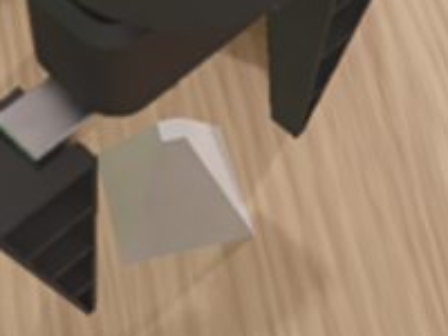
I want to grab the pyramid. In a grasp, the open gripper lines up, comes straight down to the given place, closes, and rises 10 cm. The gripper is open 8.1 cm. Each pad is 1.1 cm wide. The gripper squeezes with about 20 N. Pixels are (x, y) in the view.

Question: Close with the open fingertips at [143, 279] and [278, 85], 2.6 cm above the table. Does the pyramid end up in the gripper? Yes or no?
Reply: No
